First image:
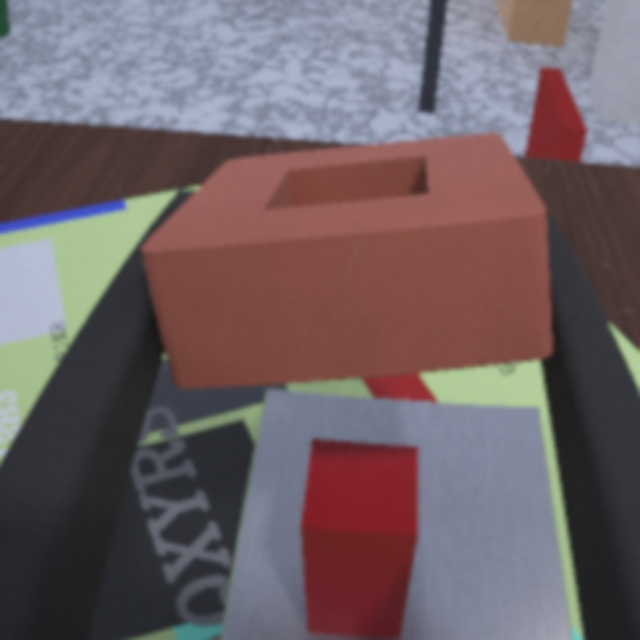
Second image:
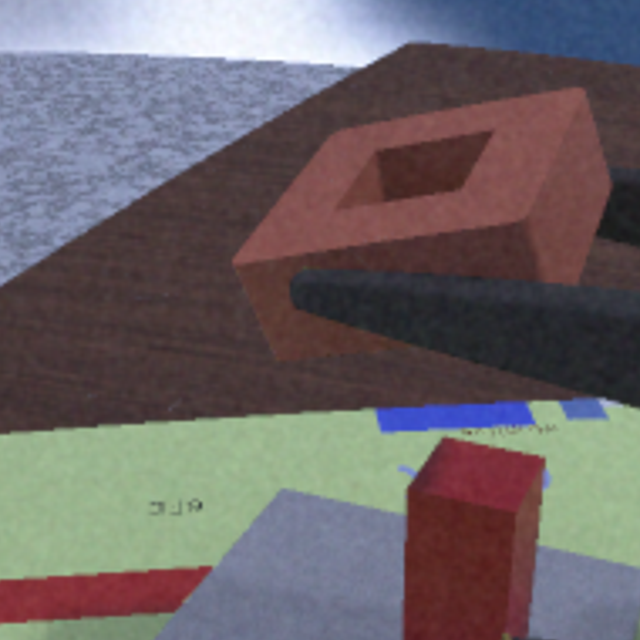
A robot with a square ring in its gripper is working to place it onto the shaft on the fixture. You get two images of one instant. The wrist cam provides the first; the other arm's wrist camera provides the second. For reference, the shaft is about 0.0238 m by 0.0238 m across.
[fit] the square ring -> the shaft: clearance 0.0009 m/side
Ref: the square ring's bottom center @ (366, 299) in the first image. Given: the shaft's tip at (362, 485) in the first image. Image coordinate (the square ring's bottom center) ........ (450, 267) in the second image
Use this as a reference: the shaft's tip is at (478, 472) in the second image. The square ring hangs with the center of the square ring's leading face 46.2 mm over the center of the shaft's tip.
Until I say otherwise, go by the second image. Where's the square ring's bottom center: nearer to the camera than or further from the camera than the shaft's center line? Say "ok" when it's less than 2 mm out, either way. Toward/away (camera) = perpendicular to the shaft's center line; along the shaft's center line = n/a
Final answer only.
ok
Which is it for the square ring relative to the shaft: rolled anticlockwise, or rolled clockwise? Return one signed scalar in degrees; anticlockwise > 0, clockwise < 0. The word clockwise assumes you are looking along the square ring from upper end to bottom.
+1.1
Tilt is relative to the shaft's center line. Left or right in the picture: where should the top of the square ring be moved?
Right
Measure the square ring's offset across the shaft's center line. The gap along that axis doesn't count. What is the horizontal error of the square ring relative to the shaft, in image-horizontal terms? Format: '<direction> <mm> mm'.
left 7.5 mm
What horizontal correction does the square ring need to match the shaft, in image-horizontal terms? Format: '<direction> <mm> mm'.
right 7.5 mm
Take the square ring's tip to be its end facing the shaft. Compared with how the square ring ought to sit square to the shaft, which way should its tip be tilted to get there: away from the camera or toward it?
Toward it
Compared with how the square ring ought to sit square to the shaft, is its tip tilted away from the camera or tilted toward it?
Away from the camera
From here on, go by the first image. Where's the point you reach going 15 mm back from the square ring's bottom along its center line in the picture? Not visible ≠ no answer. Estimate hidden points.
(356, 219)
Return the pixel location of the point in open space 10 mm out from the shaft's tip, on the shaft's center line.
(364, 457)
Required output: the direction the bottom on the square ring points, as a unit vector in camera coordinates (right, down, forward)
[0.09, 0.96, 0.25]
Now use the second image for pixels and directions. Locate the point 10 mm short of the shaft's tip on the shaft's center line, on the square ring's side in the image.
(480, 431)
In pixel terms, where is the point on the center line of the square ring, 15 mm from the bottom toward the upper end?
(427, 200)
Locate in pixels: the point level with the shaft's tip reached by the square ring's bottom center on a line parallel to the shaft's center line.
(443, 468)
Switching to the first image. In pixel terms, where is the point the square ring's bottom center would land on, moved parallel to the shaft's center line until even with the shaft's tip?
(357, 457)
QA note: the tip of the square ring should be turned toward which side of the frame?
Left
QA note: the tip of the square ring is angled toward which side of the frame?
Right
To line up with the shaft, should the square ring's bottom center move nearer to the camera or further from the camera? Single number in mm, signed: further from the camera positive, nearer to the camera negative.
-7.4
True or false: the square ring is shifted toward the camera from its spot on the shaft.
False
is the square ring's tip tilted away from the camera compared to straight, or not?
no
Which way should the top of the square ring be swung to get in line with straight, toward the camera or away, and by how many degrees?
Toward the camera, 16.8°
